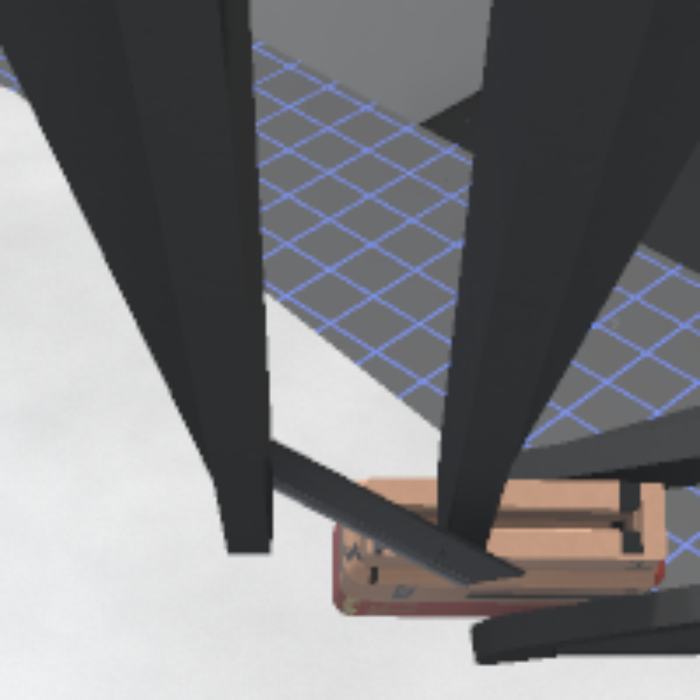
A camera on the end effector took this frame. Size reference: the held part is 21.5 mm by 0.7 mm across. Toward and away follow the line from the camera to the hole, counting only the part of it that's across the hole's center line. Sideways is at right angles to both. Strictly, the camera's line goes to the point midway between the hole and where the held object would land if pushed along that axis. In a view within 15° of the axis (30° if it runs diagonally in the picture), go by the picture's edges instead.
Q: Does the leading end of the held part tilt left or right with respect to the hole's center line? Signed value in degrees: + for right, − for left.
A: -5
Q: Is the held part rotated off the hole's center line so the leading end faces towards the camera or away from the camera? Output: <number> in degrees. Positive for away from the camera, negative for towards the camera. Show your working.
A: Leading end at x=357, y=530
30 mm back along its center line: x=396, y=509
If it were straight, that would be at x=393, y=439
The difference has a component of 57.3 px towards the camera
At about 12.66 px/mm, that's 57.3 / 12.66 = 4.5 mm
Its tail end leans asin(4.5 / 30) = 9° that way, so its leading end points away from the camera
Answer: 9
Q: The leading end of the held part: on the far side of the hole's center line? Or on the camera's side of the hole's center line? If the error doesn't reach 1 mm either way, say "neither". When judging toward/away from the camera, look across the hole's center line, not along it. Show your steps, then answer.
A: Leading end at x=357, y=530, hole at x=517, y=518
Gap along the axis ≈ 1.1 mm
Pushed straight in, it lands at x=356, y=532
Its miss has a component of 91.6 px towards the camera
Scale that way ≈ 10.35 px/mm
Offset = 91.6 / 10.35 = 8.9 mm
Answer: Camera's side
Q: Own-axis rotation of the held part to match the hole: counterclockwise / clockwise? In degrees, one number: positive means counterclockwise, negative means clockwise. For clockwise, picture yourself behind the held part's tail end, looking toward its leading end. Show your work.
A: Across its leading end, its midline runs from x=257, y=477 to x=458, y=582
Matched to the hole, that would run from x=244, y=528 to x=470, y=532
So it's rolled about 26° clockwise
Answer: 26
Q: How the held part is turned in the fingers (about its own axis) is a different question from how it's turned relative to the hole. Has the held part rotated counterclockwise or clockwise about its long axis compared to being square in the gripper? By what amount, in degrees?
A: Clockwise, 27 degrees
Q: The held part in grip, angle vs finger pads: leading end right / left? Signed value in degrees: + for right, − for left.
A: -5
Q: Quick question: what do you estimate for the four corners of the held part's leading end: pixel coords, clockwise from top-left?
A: x=258, y=474, x=459, y=579, x=456, y=585, x=255, y=480
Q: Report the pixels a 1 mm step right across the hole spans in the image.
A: 10.7
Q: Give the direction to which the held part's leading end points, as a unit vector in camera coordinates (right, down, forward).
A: [-0.10, 0.05, 0.99]
